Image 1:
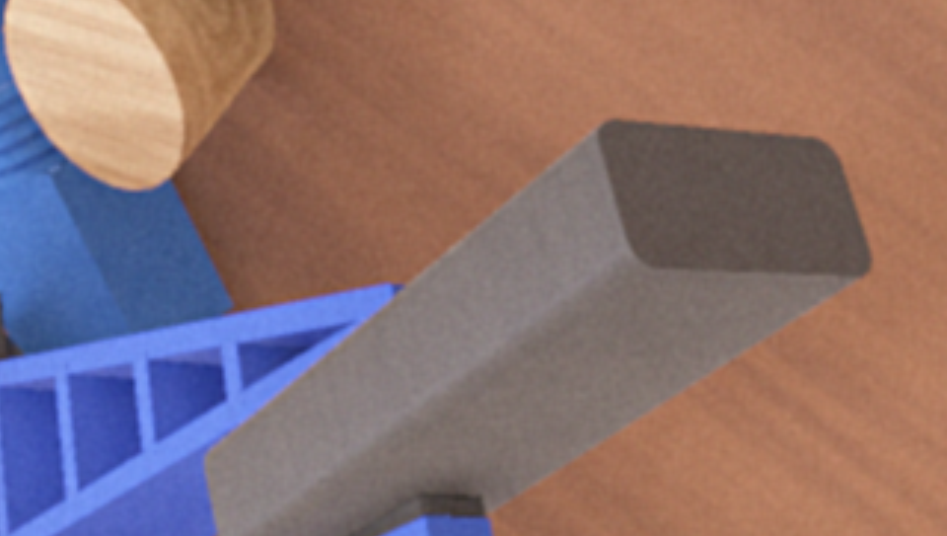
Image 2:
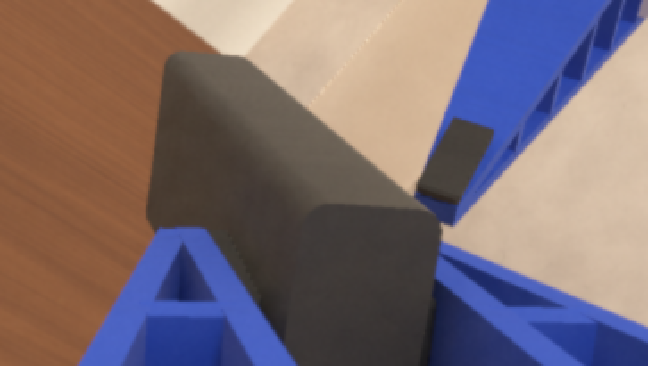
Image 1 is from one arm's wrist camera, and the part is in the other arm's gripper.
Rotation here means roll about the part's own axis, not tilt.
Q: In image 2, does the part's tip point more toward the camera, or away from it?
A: Away
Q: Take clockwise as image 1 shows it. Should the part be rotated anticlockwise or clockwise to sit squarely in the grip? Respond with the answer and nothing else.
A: Clockwise
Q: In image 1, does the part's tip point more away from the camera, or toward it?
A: Toward
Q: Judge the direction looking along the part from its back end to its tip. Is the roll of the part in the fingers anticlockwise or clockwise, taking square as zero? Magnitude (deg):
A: Clockwise, 3.9°
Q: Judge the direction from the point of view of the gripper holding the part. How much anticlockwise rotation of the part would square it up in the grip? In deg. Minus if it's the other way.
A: 3.9
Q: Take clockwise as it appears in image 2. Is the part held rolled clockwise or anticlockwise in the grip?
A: Clockwise
